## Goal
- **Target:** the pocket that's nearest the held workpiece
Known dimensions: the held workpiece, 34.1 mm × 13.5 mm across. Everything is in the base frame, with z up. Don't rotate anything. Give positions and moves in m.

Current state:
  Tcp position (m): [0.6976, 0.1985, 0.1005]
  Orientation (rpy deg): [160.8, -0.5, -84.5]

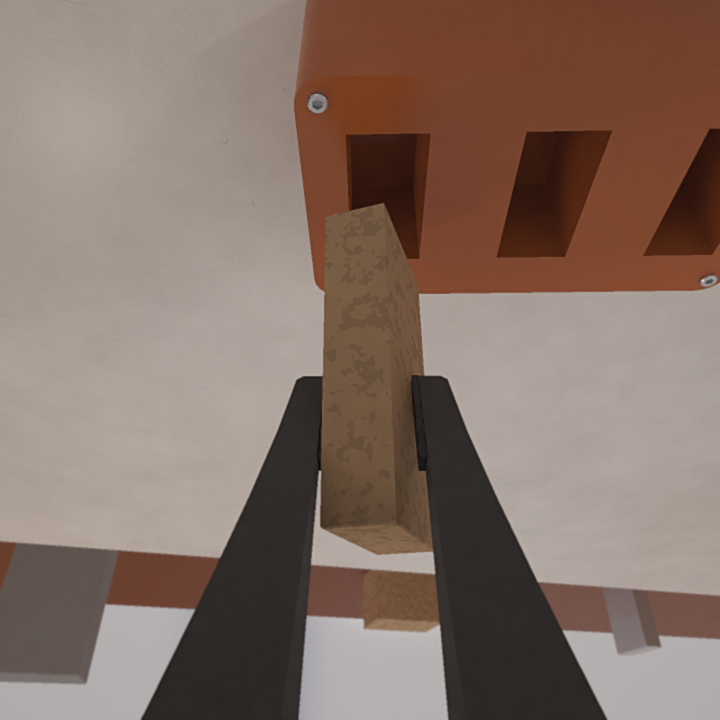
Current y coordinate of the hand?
0.1985
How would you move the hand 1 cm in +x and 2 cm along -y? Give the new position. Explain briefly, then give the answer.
Now at [0.6976, 0.1985, 0.1005]
Move by [0.0100, -0.0200, 0.0000]
x: 0.6976 + 0.0100 = 0.7076
y: 0.1985 - 0.0200 = 0.1785
z: 0.1005 + 0.0000 = 0.1005
Answer: [0.7076, 0.1785, 0.1005]
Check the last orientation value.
[160.8, -0.5, -84.5]
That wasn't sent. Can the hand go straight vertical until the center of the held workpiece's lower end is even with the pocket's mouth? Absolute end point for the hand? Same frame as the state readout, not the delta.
[0.6976, 0.1985, 0.0829]
